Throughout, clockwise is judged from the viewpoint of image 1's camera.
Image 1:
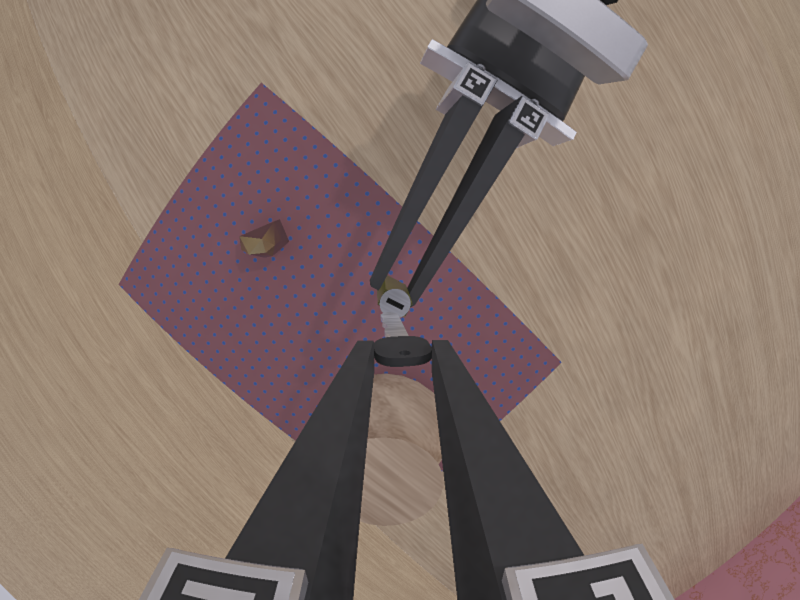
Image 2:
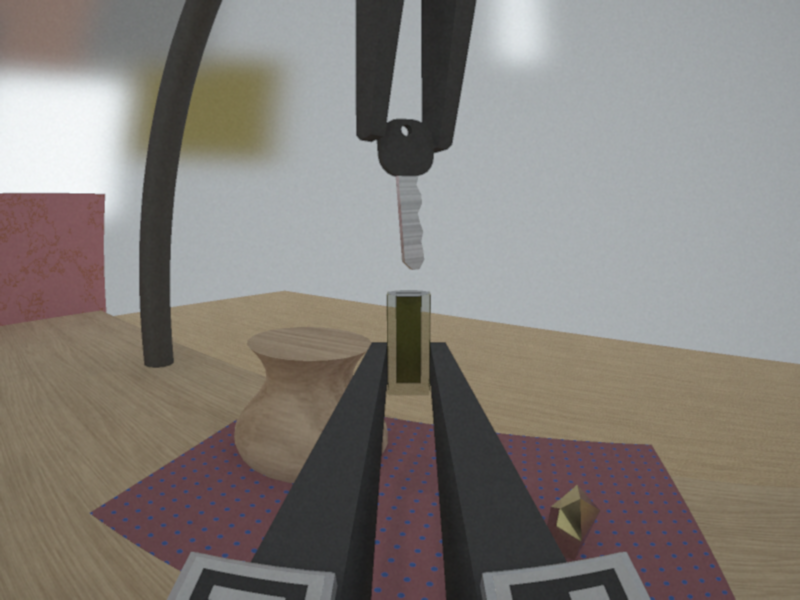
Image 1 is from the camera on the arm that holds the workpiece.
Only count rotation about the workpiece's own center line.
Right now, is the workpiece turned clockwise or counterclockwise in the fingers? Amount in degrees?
0 deg
